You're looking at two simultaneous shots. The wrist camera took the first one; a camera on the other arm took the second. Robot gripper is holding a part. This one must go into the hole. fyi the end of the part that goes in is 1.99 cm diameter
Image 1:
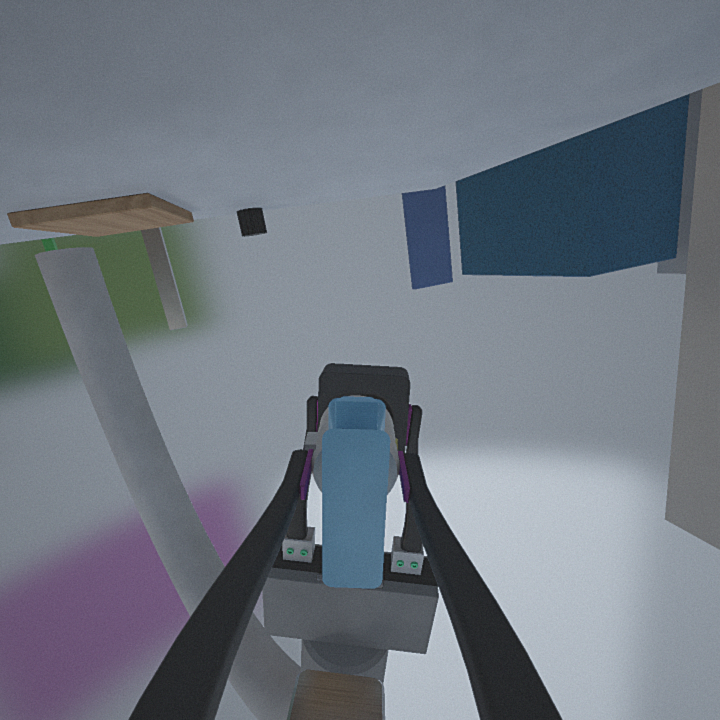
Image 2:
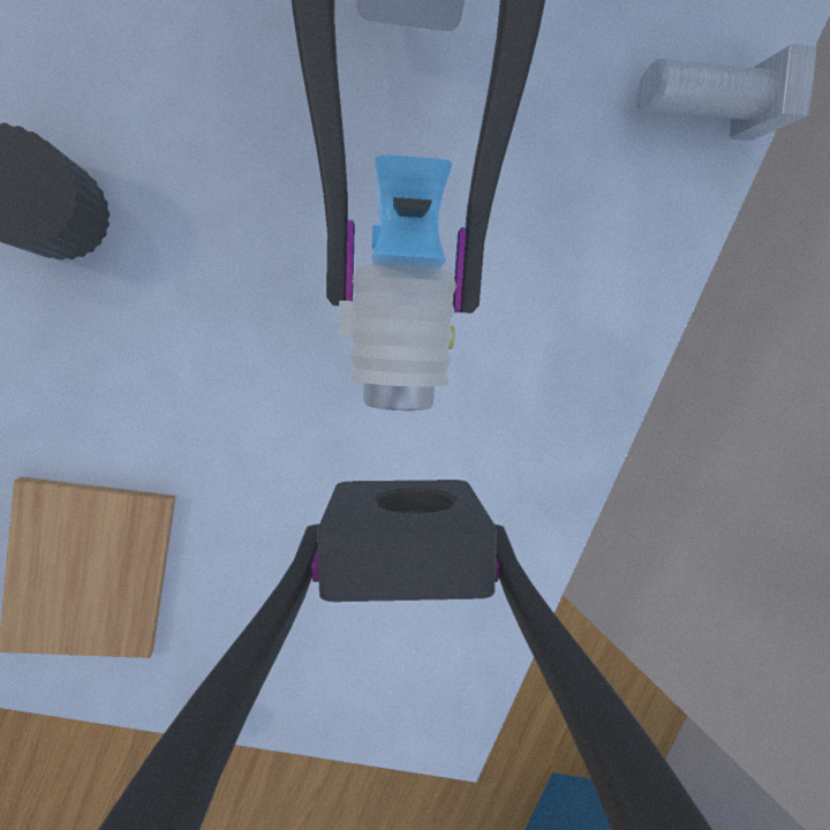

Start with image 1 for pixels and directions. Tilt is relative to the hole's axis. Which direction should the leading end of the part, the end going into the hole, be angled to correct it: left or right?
right
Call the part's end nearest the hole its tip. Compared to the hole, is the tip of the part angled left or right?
Left.
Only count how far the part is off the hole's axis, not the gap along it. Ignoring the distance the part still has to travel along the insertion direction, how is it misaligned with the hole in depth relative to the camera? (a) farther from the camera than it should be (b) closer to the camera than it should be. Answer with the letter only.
b
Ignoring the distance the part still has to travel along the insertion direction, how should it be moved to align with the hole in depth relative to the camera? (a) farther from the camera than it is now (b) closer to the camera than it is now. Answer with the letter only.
a
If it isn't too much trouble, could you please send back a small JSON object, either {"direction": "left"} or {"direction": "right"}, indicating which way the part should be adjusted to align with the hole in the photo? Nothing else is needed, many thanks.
{"direction": "right"}
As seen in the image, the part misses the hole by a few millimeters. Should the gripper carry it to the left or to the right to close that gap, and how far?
To the right, 5.0 mm
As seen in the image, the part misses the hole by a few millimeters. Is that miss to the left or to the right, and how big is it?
To the left, 5.0 mm
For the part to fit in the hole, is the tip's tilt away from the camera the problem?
No
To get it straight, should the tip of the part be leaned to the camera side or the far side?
Lean it 2.3° to the far side.
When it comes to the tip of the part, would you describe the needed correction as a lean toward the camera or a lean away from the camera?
Away
